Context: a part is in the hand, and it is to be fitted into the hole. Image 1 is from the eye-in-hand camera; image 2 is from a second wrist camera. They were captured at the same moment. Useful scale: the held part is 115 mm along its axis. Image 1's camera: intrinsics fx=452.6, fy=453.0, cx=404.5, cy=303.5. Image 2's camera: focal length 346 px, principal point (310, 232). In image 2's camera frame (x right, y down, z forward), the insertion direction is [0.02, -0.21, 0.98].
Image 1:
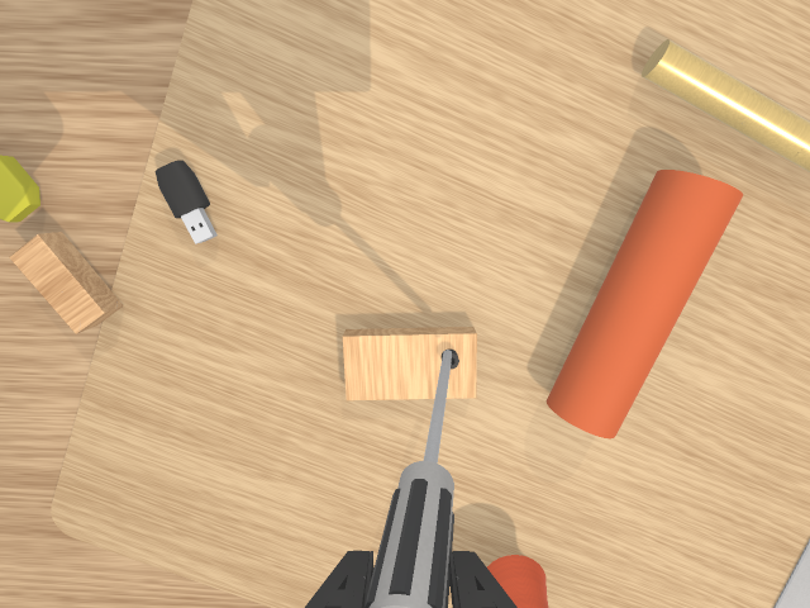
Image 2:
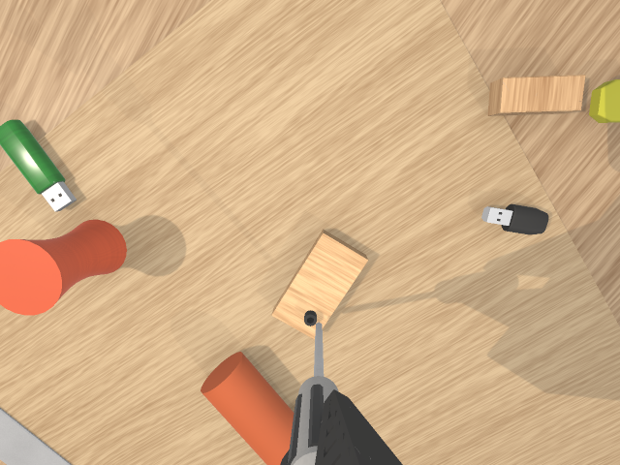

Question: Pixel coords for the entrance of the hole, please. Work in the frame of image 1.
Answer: (450, 361)

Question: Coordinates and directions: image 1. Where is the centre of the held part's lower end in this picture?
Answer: (447, 353)

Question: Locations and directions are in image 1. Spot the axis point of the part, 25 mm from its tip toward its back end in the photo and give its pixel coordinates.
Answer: (443, 383)

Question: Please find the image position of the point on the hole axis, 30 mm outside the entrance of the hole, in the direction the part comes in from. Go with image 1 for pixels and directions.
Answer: (458, 392)

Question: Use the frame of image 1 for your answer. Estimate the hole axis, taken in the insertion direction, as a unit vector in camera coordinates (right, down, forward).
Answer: [0.01, -0.23, 0.97]

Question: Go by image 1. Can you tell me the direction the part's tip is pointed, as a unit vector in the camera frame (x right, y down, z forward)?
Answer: [0.16, -0.32, 0.94]

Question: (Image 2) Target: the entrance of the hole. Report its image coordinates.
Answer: (310, 320)

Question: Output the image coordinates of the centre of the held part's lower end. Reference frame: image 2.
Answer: (318, 325)

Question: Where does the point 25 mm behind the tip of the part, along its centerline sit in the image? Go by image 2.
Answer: (318, 341)

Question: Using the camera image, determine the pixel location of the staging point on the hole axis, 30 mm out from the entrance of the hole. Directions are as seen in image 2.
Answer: (308, 349)

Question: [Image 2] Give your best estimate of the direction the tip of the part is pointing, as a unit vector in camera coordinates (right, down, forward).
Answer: [0.03, -0.03, 1.00]

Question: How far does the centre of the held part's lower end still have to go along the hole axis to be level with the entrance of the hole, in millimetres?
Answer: 3 mm

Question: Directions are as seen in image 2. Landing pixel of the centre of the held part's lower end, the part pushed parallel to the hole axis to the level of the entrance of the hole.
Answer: (318, 322)

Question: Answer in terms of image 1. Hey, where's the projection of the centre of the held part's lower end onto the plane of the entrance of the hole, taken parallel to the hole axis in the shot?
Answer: (447, 350)

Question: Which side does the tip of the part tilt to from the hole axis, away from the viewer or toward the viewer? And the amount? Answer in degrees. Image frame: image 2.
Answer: 10 degrees away

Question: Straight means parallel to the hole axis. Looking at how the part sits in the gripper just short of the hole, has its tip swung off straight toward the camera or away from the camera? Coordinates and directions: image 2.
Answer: Its tip has swung 10° away from the camera.

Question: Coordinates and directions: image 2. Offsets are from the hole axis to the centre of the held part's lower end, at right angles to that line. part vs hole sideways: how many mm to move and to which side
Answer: 5 mm, left

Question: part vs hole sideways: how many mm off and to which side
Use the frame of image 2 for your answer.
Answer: 5 mm, right

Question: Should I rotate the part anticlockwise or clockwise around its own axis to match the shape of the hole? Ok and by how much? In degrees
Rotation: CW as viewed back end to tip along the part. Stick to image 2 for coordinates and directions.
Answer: Unclear from this view: probably between 23 degrees clockwise and 12 degrees anticlockwise. A closer look or another angle would help.

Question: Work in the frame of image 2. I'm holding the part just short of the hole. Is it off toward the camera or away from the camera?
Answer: It's off away from the camera.
